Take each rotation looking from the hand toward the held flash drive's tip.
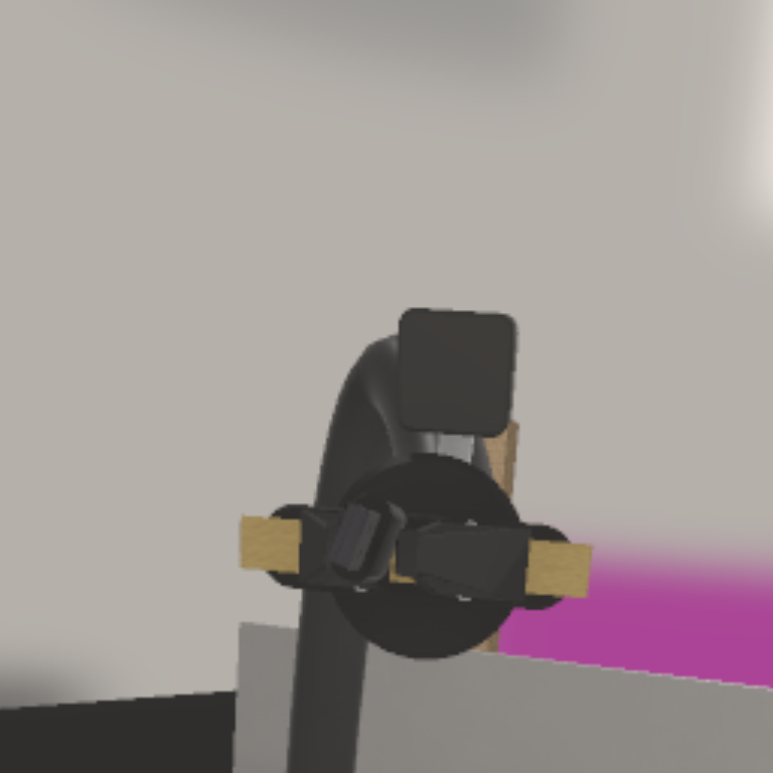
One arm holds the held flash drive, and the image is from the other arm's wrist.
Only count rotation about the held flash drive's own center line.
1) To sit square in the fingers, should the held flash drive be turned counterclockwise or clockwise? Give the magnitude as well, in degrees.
18.2° clockwise
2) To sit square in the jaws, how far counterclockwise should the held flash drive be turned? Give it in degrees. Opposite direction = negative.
-18.2
